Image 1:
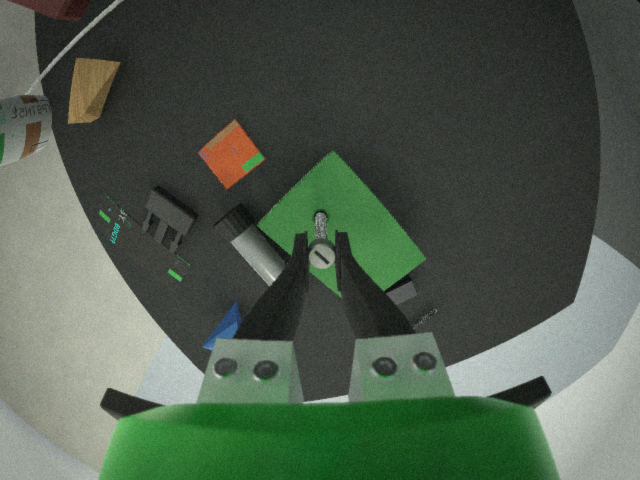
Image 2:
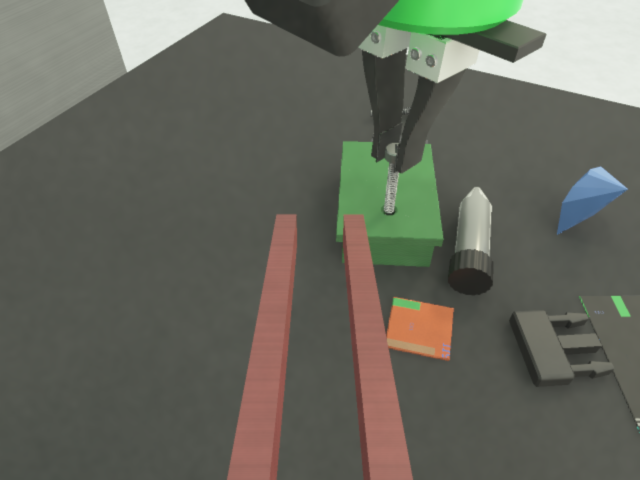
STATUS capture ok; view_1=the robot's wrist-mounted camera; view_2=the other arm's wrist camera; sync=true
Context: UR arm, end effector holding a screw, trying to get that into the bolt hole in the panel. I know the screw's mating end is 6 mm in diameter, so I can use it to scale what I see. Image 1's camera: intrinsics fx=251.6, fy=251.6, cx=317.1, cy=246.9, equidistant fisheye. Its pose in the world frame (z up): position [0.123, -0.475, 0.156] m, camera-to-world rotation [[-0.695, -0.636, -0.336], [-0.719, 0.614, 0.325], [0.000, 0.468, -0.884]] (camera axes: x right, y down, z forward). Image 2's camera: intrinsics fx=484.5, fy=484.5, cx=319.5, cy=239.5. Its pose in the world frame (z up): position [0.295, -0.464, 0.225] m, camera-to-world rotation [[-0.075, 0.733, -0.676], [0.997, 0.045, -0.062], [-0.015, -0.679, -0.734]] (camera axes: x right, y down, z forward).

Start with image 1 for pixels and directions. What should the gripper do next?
It's lined up and straight, so guide it straight in.
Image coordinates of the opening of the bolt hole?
(320, 217)
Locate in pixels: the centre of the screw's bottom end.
(320, 217)
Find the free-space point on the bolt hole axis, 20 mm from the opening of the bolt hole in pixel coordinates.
(321, 232)
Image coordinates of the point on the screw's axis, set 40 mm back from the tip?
(321, 252)
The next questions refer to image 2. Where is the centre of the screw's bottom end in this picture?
(388, 209)
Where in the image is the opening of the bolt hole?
(389, 209)
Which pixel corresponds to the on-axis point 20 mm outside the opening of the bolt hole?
(392, 183)
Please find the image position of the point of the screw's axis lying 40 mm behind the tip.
(395, 155)
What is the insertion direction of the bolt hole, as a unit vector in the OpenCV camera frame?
[0.02, 0.68, 0.73]
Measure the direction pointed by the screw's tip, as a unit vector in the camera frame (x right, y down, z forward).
[0.02, 0.68, 0.73]
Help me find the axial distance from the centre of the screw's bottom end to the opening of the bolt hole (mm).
0 mm
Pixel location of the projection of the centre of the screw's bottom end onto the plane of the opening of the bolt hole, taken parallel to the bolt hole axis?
(388, 210)
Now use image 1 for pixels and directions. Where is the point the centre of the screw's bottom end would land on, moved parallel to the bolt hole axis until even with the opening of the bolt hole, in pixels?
(320, 216)
